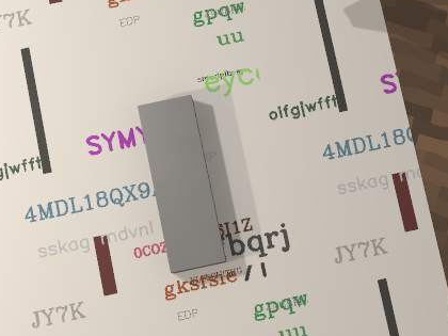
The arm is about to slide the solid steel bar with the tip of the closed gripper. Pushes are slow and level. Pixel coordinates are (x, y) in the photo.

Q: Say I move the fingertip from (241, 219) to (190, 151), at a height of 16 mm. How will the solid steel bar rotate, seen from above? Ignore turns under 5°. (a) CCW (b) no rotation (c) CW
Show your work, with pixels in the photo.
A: In the photo, it goes mostly up.
The center of mass is at (182, 184).
The push's line passes right of the center of mass.
Pushing up, right of the center of mass, turns it counterclockwise.
Answer: a
